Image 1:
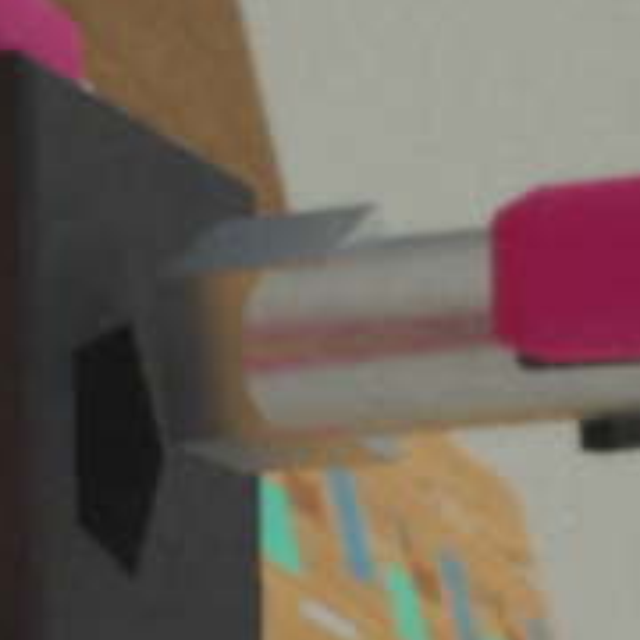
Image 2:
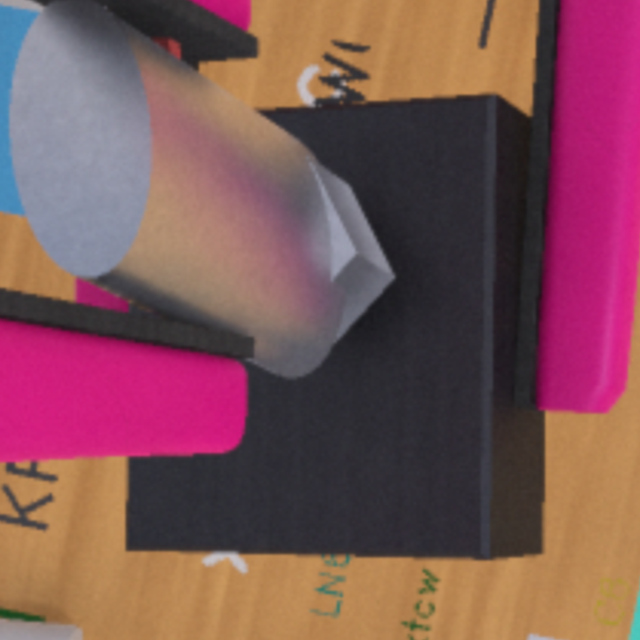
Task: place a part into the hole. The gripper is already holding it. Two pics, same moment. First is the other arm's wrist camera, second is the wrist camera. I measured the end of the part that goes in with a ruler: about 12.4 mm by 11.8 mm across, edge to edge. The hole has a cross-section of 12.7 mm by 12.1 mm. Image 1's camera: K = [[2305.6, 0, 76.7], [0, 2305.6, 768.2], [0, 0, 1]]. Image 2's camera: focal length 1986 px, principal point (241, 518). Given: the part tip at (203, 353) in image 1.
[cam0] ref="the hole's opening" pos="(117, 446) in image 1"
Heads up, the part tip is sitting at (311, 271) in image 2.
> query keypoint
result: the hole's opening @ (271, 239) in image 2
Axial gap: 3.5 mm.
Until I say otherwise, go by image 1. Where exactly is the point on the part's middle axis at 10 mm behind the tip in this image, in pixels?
(397, 335)

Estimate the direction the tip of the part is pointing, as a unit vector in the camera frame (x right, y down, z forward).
[-0.88, 0.00, 0.47]

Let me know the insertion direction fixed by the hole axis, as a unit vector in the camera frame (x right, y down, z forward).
[-0.93, 0.00, 0.38]

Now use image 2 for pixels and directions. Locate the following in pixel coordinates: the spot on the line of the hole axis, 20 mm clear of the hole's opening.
(155, 202)

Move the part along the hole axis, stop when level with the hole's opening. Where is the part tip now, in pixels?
(328, 276)

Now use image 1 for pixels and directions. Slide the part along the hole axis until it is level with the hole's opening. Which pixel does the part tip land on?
(136, 358)

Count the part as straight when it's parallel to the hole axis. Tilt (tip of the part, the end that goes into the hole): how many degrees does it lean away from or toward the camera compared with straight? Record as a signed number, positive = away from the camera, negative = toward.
6°

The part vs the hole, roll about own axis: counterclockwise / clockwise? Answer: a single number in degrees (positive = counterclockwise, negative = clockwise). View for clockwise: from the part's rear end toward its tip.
+11

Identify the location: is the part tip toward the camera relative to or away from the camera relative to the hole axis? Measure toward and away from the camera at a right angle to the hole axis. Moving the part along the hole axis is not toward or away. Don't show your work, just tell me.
away

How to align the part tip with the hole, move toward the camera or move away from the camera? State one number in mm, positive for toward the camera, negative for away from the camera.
+3.4

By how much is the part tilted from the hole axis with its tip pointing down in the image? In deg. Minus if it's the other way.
+1

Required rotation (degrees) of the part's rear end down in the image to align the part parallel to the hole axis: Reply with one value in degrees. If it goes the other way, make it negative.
+1

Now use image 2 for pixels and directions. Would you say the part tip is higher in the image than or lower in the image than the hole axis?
lower

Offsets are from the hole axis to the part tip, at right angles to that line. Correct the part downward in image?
No

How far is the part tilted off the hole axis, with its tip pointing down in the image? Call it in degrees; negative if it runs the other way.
+5
